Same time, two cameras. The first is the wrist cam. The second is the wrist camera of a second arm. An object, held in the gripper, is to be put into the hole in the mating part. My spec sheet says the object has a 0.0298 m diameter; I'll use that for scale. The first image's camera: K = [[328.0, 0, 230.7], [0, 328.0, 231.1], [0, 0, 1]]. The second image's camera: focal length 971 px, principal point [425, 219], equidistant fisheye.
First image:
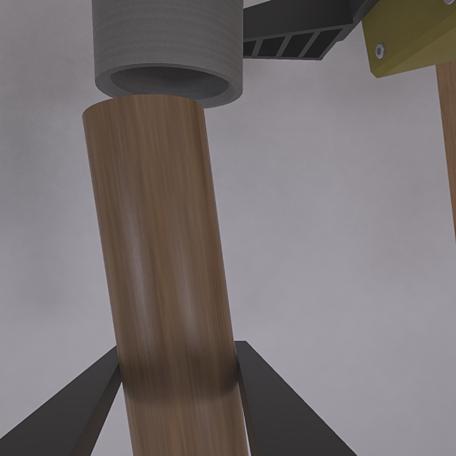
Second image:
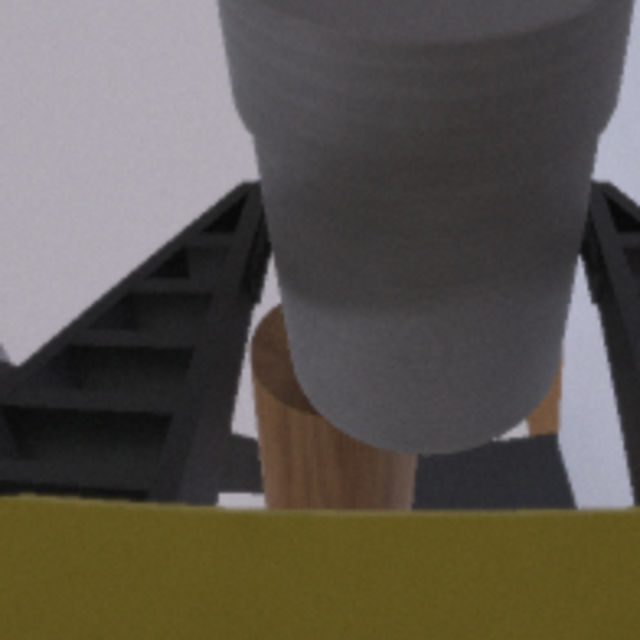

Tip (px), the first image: [145, 116]
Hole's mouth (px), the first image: [171, 91]
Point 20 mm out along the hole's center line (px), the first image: [172, 160]
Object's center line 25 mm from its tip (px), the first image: [159, 214]
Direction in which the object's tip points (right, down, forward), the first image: [-0.13, -0.99, -0.06]
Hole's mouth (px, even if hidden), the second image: [425, 336]
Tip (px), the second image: [337, 348]
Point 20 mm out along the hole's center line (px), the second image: [425, 405]
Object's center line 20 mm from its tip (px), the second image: [338, 422]
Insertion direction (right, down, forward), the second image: [0.00, -0.68, -0.73]
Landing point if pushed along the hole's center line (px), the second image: [333, 309]
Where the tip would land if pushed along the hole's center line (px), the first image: [144, 72]

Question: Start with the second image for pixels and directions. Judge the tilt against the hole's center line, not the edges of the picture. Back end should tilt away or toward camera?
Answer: away

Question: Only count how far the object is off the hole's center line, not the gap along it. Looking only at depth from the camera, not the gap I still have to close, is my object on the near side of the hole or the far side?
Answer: It's on the far side.

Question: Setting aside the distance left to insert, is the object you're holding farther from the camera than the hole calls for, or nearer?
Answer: Farther

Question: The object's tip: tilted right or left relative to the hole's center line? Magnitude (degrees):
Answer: Right, 4°

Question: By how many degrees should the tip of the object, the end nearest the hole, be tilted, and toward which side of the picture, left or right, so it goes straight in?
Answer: 4° to the left

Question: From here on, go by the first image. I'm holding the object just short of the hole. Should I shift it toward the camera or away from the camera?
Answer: I should shift it away from the camera.
